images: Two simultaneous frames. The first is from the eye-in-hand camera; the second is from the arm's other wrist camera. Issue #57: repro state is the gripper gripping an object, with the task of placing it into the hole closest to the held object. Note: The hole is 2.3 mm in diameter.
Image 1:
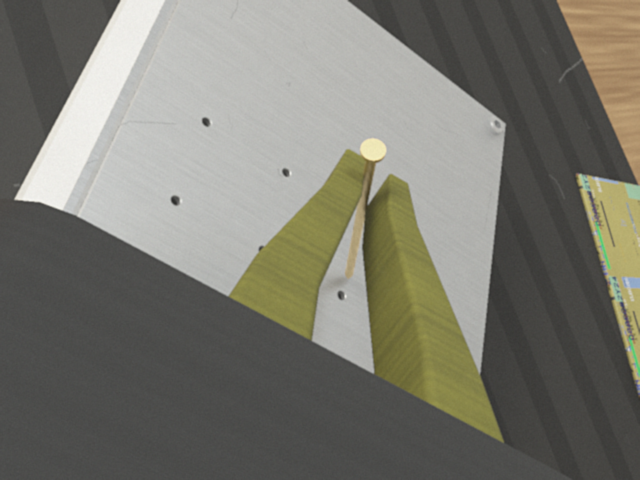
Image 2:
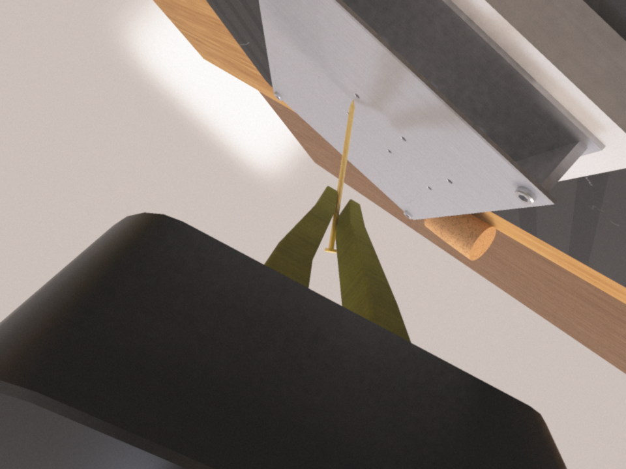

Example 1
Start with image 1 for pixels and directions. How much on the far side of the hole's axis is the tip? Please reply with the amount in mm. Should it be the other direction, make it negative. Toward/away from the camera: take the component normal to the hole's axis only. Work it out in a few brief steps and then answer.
Image 1: tip at (348, 278), hole at (341, 295)
Image 2: tip at (353, 99), hole at (356, 96)
Let g be the gap along the axis, d the offset away from image 1's camera, and s the offset downward in image 1
s ≈ -2.9 mm
In image 1 it looks 3.1 mm out along the axis: 0.67 g + 0.74 d + 0.01 s = 3.1
In image 2 it looks 1.9 mm out along the axis: 0.95 g + 0.26 d - 0.19 s = 1.9
Solving: g = 0.3 mm, d = 3.9 mm
Final answer: 3.9

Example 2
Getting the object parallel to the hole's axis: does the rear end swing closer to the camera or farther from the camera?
Farther

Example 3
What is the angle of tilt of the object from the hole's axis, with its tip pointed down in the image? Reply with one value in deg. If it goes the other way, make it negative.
18

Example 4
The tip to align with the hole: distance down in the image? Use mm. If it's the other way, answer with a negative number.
2.9

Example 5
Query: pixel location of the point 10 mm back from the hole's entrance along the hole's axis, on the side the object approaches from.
(368, 282)

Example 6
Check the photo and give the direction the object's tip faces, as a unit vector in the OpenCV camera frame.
[-0.04, 0.43, 0.90]

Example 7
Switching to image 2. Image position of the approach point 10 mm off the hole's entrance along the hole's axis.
(338, 116)

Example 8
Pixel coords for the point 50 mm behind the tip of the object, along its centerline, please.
(333, 230)

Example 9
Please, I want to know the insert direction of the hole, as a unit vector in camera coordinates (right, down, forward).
[0.67, -0.74, 0.02]

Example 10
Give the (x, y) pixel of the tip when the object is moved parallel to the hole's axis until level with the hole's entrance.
(353, 99)

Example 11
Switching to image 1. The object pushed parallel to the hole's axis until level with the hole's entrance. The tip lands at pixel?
(347, 278)

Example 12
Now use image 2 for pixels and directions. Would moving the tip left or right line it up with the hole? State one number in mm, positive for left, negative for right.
0.0

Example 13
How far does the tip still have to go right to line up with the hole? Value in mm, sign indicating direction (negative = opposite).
0.0
